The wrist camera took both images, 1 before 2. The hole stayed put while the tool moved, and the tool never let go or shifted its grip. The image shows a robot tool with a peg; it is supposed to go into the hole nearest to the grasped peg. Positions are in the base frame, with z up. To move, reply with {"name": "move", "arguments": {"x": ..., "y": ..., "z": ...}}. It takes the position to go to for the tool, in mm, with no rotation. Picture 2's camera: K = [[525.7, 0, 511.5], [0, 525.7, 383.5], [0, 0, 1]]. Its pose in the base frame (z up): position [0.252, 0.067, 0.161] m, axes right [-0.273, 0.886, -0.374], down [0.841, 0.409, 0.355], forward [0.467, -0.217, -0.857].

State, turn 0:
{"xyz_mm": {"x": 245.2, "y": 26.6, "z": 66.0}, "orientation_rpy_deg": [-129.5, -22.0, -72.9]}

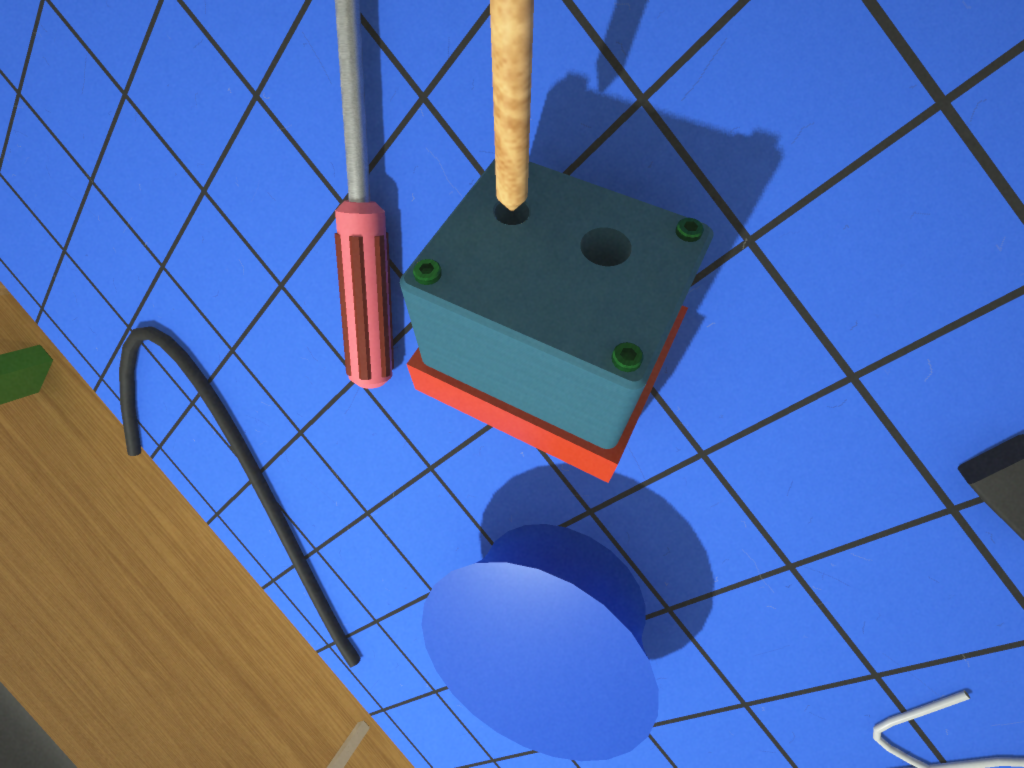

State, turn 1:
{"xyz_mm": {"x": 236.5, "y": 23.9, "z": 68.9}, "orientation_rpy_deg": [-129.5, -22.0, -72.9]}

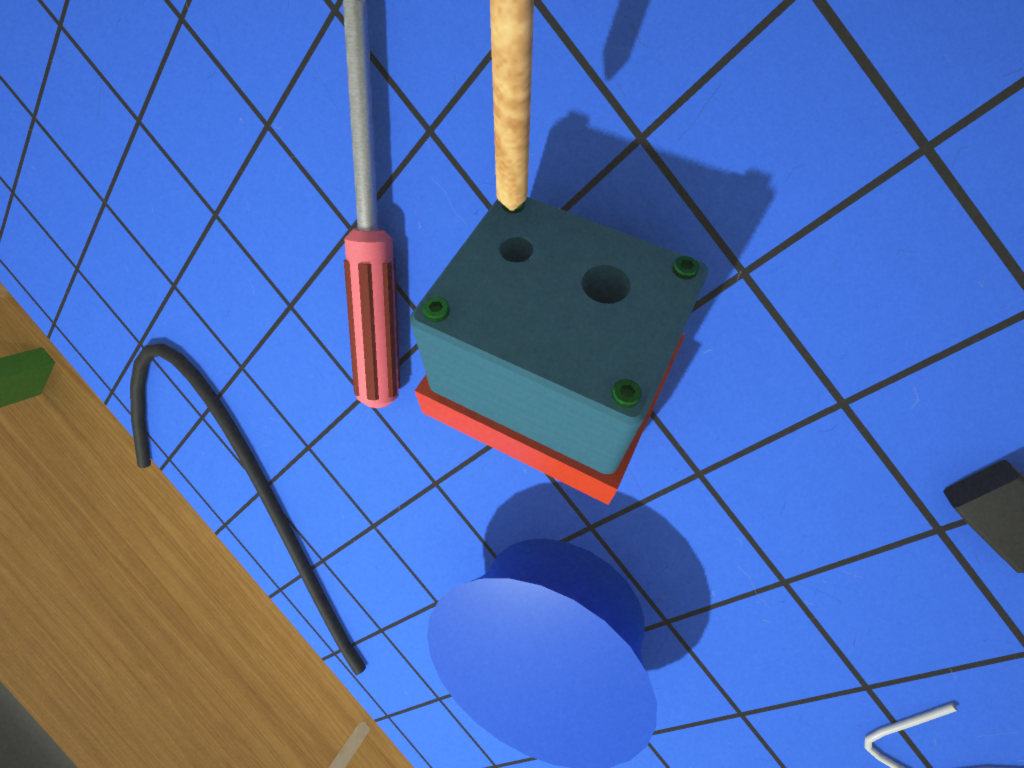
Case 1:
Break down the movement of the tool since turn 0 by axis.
{"x": -8.7, "y": -2.7, "z": 2.9}
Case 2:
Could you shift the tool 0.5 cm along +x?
{"name": "move", "arguments": {"x": 241.5, "y": 23.9, "z": 68.9}}
